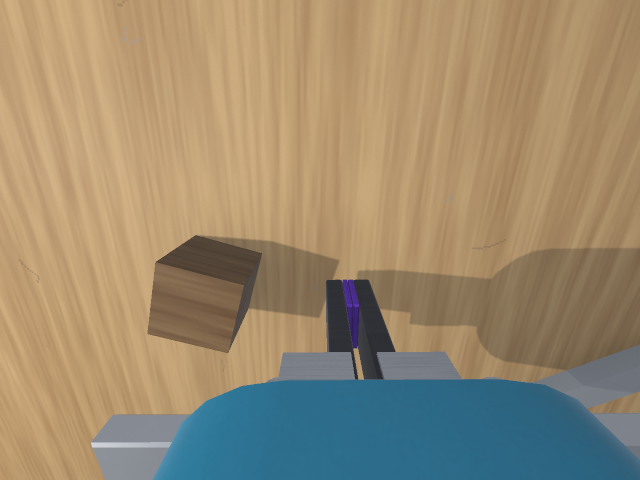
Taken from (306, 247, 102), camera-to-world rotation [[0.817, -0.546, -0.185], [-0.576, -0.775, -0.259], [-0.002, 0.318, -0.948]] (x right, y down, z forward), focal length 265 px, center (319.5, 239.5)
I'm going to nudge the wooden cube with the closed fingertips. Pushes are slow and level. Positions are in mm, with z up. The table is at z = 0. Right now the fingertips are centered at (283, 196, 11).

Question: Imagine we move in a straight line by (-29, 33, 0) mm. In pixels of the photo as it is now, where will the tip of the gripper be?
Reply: (234, 275)

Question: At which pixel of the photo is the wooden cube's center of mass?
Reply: (210, 289)

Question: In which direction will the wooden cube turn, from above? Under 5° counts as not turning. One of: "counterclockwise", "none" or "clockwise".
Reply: counterclockwise
